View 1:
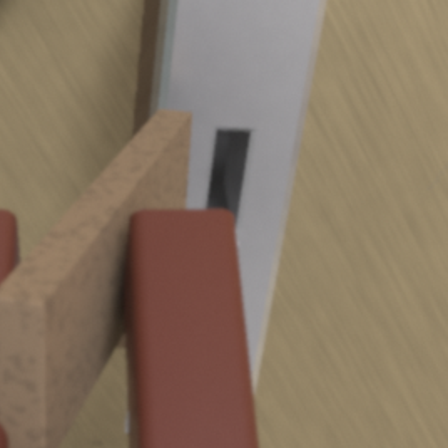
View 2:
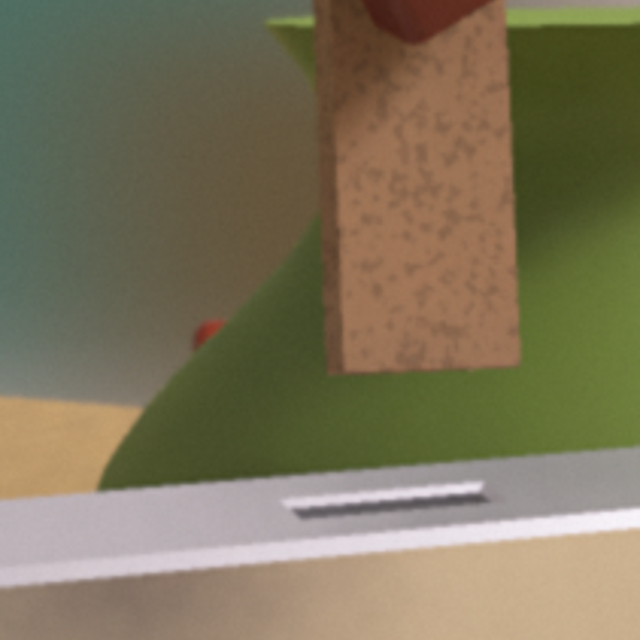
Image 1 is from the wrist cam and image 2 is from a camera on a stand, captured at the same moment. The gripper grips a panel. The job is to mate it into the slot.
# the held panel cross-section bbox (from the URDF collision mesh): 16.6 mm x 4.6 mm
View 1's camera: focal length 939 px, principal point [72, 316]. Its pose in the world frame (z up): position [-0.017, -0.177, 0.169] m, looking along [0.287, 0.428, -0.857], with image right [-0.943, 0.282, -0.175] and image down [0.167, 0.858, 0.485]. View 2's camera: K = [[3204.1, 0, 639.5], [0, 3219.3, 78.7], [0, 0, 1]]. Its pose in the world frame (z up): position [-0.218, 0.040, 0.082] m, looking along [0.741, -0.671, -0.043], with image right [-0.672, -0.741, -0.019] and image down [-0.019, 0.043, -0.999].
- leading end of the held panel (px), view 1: [172, 169]
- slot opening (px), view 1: [226, 186]
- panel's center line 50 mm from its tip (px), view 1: [58, 332]
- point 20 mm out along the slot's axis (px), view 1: [237, 244]
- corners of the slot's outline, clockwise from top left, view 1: [216, 130], [251, 133], [235, 239], [202, 237]
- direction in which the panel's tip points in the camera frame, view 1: [0.31, -0.44, 0.84]
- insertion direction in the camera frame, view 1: [0.07, -0.50, 0.87]
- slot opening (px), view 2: [394, 500]
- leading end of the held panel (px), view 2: [424, 371]
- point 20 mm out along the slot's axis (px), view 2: [397, 269]
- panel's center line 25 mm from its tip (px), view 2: [412, 88]
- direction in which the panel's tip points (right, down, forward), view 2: [0.05, 0.99, -0.09]
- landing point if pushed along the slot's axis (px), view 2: [422, 469]
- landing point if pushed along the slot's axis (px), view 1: [171, 147]

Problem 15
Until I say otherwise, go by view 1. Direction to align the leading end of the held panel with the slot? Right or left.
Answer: right

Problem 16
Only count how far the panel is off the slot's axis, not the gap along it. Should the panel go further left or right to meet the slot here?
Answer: right

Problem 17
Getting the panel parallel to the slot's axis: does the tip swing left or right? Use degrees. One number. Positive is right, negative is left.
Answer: -13

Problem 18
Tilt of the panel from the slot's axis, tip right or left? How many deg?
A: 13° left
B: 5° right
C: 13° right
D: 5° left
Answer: C

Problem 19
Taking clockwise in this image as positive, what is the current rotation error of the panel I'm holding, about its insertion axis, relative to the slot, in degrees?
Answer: -3°

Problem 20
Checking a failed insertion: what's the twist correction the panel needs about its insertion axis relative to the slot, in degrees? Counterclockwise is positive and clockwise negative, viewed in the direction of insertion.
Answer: -3°

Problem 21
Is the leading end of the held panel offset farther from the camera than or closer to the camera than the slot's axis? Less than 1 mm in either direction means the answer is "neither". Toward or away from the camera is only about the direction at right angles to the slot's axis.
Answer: closer

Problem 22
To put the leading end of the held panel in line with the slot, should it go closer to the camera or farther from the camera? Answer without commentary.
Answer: farther

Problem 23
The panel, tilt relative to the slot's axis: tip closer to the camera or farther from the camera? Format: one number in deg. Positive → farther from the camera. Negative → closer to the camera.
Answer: 5

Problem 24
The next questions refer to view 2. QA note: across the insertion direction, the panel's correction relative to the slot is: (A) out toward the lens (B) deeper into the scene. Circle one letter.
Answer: A

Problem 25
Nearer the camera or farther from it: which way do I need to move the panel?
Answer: Nearer the camera.
